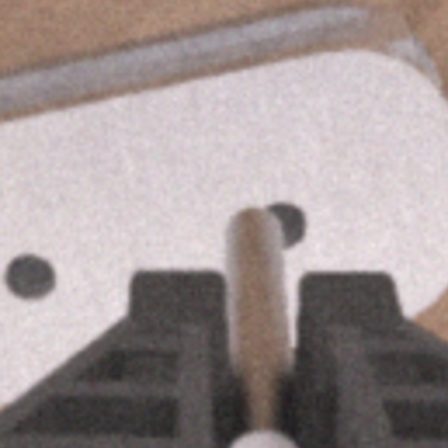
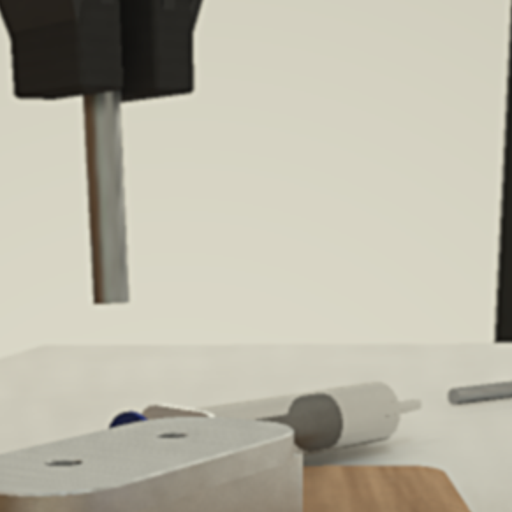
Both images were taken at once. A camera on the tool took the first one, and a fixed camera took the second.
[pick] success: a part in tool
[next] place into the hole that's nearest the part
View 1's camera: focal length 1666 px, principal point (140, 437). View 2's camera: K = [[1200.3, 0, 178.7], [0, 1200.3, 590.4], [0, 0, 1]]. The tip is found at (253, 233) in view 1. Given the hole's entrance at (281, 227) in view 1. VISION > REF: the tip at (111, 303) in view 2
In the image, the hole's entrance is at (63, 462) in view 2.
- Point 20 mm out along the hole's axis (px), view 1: (288, 295)
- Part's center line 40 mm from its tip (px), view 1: (261, 426)
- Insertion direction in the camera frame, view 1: [0.04, -0.48, 0.88]
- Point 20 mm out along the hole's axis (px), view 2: (57, 343)
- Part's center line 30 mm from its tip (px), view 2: (101, 102)
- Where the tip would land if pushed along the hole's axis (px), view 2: (118, 466)
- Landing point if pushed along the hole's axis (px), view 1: (247, 148)
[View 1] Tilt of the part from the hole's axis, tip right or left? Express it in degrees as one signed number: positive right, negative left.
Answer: 0.4
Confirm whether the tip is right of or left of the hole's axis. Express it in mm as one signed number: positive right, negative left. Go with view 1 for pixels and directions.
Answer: -3.1
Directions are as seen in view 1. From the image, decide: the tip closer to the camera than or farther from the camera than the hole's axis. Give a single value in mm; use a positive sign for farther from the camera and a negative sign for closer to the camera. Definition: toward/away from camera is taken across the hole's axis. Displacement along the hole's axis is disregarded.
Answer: -10.1
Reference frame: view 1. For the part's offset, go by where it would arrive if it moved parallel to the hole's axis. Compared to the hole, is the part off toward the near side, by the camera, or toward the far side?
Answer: Toward the near side, 10.1 mm.
